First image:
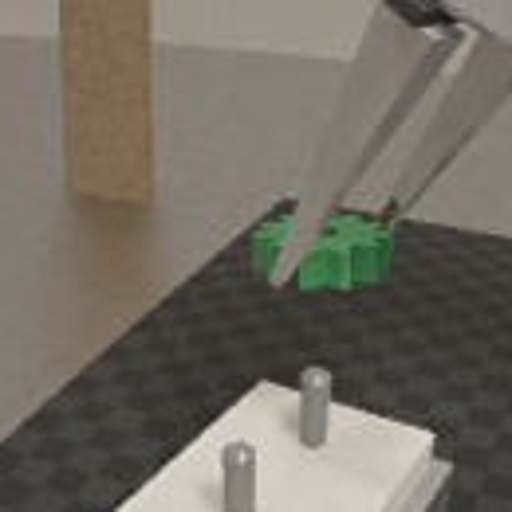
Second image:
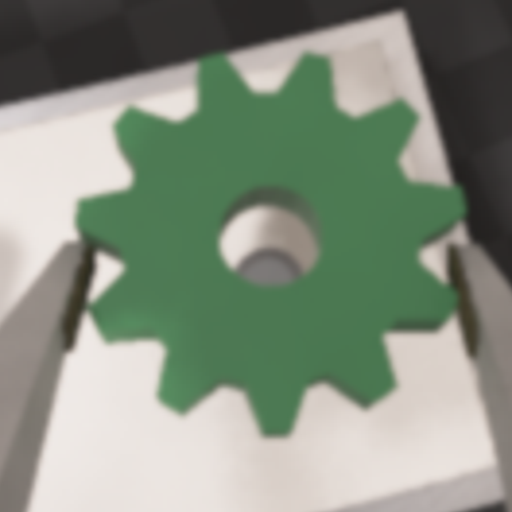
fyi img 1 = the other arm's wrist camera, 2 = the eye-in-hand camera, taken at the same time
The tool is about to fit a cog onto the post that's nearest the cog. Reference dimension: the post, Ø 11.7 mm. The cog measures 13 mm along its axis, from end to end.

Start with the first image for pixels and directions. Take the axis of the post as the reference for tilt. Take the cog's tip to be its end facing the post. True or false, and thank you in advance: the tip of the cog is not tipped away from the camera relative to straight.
True

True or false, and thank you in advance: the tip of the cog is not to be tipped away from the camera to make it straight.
False

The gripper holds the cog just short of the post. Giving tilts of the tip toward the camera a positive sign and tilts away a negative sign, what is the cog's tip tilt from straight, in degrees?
+4°
